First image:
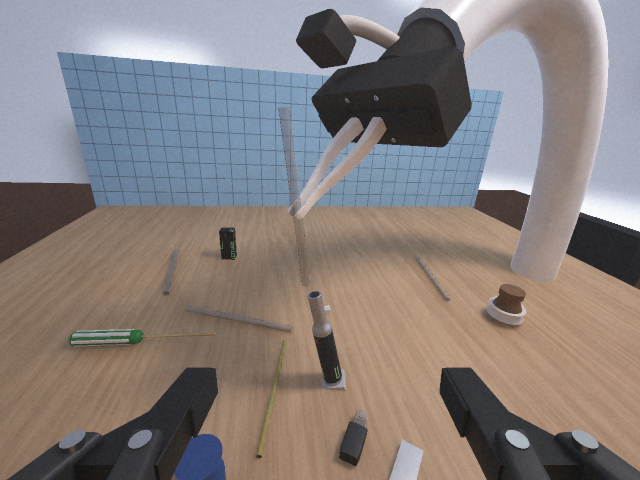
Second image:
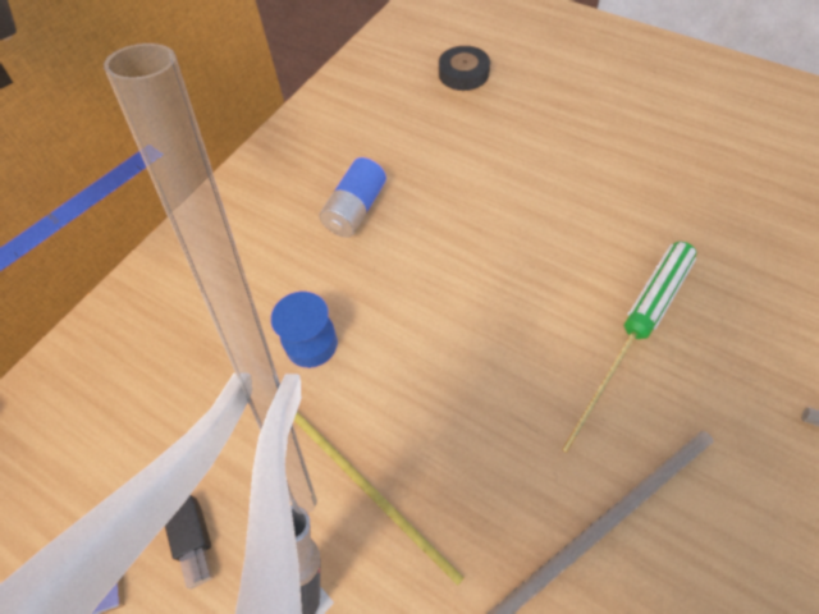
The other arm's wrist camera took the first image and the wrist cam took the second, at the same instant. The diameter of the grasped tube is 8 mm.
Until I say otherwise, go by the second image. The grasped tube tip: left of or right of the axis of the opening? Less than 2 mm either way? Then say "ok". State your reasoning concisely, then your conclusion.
Tip at (304, 502), opening at (291, 523)
Gap along the axis ≈ 11.7 mm
Pushed straight in, it lands at (305, 515)
Its miss has a component of 15.0 px right
Scale that way ≈ 3.03 px/mm
Offset = 15.0 / 3.03 = 5.0 mm
=> right
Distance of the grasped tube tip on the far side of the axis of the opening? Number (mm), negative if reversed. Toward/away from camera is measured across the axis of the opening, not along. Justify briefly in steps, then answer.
The second image: tip at (304, 502), opening at (291, 523)
The first image: tip at (306, 283), opening at (314, 294)
Let g be the gap along the axis, d the offset away from the second image's camera, and s the offset to the right in the second image
s ≈ 5.0 mm
In the second image it looks 5.7 mm out along the axis: 0.34 g + 0.94 d - 0.03 s = 5.7
In the first image it looks 11.1 mm out along the axis: 0.84 g - 0.37 d + 0.39 s = 11.1
Solving: g = 11.8 mm, d = 2.0 mm
=> 2.0
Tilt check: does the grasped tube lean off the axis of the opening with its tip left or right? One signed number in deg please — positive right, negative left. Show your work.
Tip at (304, 502)
50 mm back along its center line: (279, 434)
If it were straight, that would be at (300, 428)
The difference has a component of 21.8 px left
At about 3.98 px/mm, that's 21.8 / 3.98 = 5.5 mm
Its tail end leans asin(5.5 / 50) = 6° that way, so its tip points right
=> 6
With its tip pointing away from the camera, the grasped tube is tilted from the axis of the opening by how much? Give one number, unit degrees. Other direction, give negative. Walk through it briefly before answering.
If it were straight, the grasped tube would be seen about 21° from end-on
It's seen about 21° from end-on
Its tail end leans 21 - 21 = 0°
=> 0
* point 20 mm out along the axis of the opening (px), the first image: (310, 276)
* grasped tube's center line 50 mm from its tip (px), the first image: (300, 235)
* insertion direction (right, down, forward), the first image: [0.17, 0.91, 0.37]
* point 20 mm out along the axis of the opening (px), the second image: (288, 500)
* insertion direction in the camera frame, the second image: [-0.12, 0.63, 0.77]
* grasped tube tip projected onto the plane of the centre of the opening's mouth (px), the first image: (308, 294)
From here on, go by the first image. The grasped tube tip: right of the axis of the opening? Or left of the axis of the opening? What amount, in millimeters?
left, 4.8 mm
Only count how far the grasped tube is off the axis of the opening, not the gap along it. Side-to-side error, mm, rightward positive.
-4.8 mm
